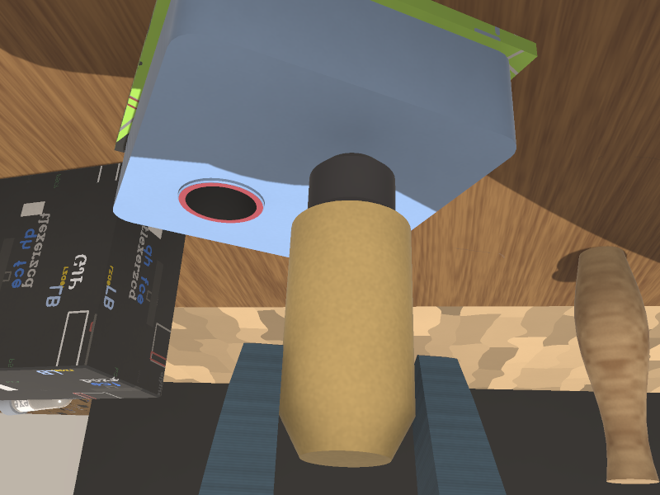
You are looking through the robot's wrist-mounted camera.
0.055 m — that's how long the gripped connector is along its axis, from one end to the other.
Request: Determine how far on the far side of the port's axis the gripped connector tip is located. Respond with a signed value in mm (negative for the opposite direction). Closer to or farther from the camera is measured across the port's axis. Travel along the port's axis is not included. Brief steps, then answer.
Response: Tip at [352, 170], port at [221, 203]
Gap along the axis ≈ 7.3 mm
Pushed straight in, it lands at [353, 139]
Its miss has a component of 76.5 px towards the camera
Scale that way ≈ 2.28 px/mm
Offset = 76.5 / 2.28 = 33.6 mm
=> -33.6

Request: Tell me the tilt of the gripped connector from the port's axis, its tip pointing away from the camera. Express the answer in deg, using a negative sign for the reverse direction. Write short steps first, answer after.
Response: Tip at [352, 170]
50 mm back along its center line: [346, 425]
If it were straight, that would be at [342, 428]
The difference has a component of 3.5 px towards the camera
At about 1.27 px/mm, that's 3.5 / 1.27 = 2.8 mm
Its back end leans asin(2.8 / 50) = 3° that way, so its tip points away from the camera
=> 3

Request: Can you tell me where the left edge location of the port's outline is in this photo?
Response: [185, 200]

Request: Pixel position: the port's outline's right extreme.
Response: [256, 207]

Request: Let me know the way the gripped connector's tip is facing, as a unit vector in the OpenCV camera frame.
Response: [0.04, -0.88, 0.47]
